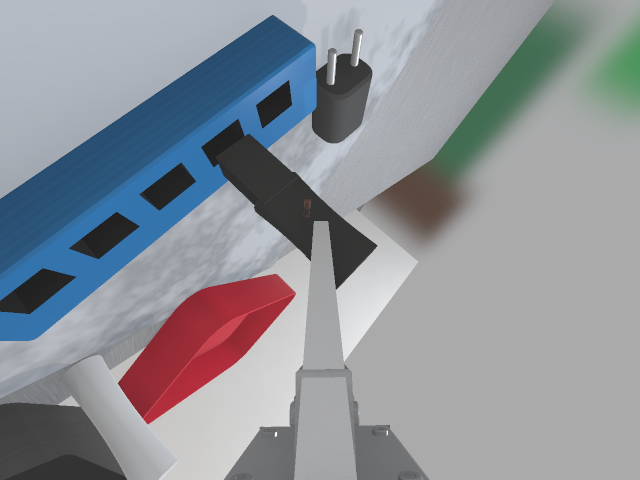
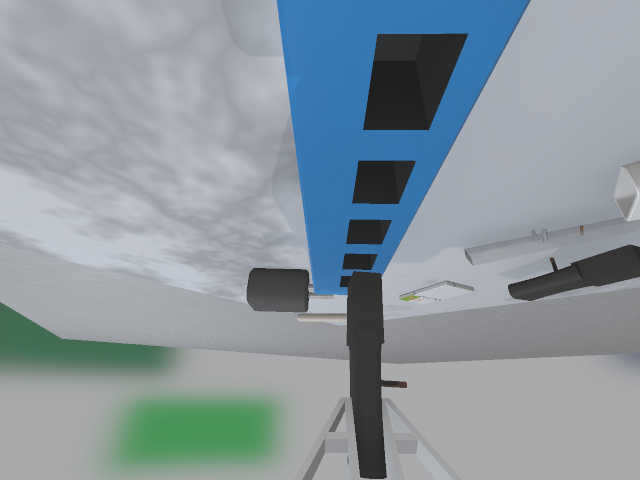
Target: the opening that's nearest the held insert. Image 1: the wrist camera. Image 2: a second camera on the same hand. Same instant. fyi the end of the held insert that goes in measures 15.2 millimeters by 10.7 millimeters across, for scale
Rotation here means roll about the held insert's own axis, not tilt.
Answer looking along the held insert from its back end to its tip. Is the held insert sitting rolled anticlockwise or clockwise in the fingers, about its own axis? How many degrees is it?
Clockwise, 4°
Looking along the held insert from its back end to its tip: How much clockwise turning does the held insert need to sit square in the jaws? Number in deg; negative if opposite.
-4
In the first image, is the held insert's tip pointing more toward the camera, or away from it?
Away
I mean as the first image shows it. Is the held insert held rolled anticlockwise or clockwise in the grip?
Clockwise
